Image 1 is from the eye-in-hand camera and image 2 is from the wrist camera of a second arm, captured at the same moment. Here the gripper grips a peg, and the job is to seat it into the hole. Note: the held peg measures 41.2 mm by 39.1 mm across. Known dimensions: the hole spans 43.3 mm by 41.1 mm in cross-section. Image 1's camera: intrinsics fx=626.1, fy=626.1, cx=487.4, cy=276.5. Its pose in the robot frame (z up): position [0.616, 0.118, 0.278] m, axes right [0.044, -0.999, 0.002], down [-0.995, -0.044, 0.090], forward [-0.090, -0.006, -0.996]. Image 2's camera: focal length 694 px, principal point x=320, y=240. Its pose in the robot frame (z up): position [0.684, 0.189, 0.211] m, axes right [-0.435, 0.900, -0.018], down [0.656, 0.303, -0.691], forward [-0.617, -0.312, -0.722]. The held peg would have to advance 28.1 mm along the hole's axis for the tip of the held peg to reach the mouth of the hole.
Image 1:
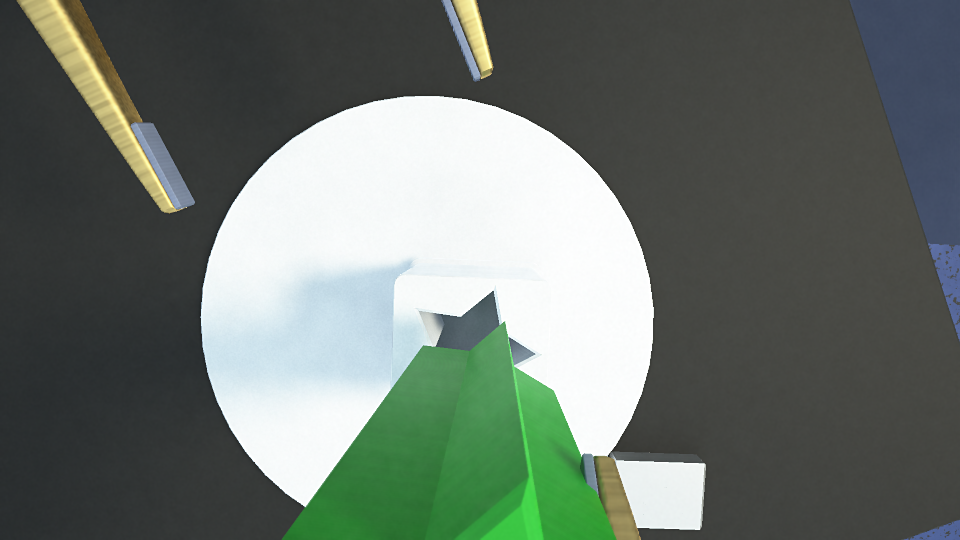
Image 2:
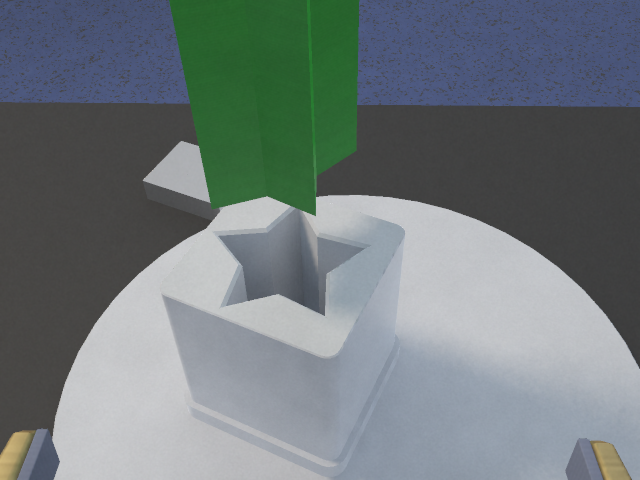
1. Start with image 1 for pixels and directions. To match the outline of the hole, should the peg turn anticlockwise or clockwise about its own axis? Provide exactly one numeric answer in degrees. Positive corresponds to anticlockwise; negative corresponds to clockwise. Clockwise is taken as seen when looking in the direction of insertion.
-1

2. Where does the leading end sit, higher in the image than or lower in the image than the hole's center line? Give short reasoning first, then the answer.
Leading end at x=481, y=387, hole at x=470, y=351
Gap along the axis ≈ 28.1 mm
Pushed straight in, it lands at x=482, y=366
Its miss has a component of 14.3 px toward the bottom of the picture
Scale that way ≈ 2.86 px/mm
Offset = 14.3 / 2.86 = 5.0 mm
So: Lower

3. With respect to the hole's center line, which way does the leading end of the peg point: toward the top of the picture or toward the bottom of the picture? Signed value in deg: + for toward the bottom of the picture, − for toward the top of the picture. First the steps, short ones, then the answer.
Leading end at x=481, y=387
50 mm back along its center line: x=476, y=438
If it were straight, that would be at x=479, y=448
The difference has a component of 9.8 px toward the top of the picture
At about 4.42 px/mm, that's 9.8 / 4.42 = 2.2 mm
Its rear end leans asin(2.2 / 50) = 3° that way, so its leading end points toward the bottom of the picture
So: 3

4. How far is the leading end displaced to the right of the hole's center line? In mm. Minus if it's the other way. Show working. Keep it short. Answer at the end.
Leading end at x=481, y=387, hole at x=470, y=351
Gap along the axis ≈ 28.1 mm
Pushed straight in, it lands at x=482, y=366
Its miss has a component of 11.6 px to the right
Scale that way ≈ 2.91 px/mm
Offset = 11.6 / 2.91 = 4.0 mm
So: 4.0

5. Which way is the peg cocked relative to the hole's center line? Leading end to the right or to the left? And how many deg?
1° right
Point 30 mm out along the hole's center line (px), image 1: x=467, y=373
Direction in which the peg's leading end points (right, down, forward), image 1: [0.01, -0.05, 1.00]
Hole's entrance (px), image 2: x=286, y=257
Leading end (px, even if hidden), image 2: x=274, y=167
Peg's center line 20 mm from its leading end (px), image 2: x=268, y=105
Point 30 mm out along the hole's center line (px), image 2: x=280, y=177
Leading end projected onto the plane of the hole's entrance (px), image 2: x=281, y=241
